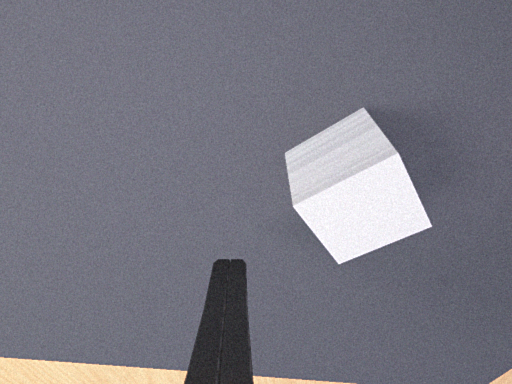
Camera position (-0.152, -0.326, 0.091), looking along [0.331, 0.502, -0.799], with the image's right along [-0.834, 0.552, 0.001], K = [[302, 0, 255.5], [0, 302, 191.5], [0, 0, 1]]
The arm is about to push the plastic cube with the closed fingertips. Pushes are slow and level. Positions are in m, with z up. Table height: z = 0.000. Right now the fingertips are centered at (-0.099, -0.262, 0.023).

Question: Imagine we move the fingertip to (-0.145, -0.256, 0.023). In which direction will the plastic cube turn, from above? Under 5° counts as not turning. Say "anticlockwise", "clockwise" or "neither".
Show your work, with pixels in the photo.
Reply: The push goes from (230, 262) to (362, 217).
In the photo, it goes mostly right.
The center of mass is at (351, 186). Projected to the push's height, it's at (358, 202).
The push's line passes below the center of mass.
Pushing right, below the center of mass, turns it counterclockwise.
Answer: anticlockwise

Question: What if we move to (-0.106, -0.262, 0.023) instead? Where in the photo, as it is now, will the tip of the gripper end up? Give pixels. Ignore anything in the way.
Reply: (245, 255)
